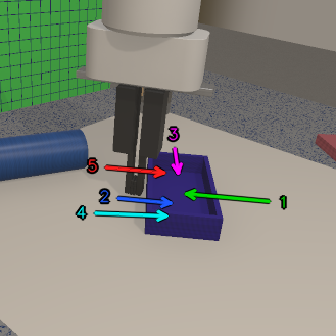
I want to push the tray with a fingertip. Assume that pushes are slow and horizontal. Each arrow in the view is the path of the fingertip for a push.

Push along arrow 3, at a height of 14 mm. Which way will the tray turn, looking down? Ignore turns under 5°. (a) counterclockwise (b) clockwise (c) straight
c
